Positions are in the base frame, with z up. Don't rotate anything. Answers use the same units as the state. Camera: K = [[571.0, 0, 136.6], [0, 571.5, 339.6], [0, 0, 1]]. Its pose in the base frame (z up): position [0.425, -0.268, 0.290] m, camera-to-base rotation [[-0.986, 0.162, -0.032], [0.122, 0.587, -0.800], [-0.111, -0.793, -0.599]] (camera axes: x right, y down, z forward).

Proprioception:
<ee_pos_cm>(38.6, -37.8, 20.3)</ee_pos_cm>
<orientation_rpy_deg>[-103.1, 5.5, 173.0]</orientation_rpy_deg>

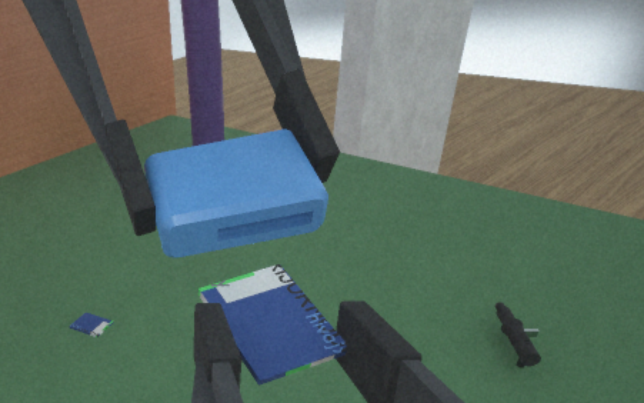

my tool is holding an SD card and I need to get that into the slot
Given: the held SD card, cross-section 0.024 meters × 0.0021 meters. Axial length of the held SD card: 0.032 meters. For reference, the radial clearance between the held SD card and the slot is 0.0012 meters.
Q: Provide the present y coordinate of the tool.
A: -37.8 cm
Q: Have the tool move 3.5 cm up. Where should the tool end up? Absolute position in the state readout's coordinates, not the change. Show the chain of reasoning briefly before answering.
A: Now at (38.6, -37.8, 20.3)
Move by (0.0, 0.0, 3.5)
x: 38.6 + 0.0 = 38.6
y: -37.8 + 0.0 = -37.8
z: 20.3 + 3.5 = 23.8
So: (38.6, -37.8, 23.8)
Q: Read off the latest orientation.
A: [-103.1, 5.5, 173.0]
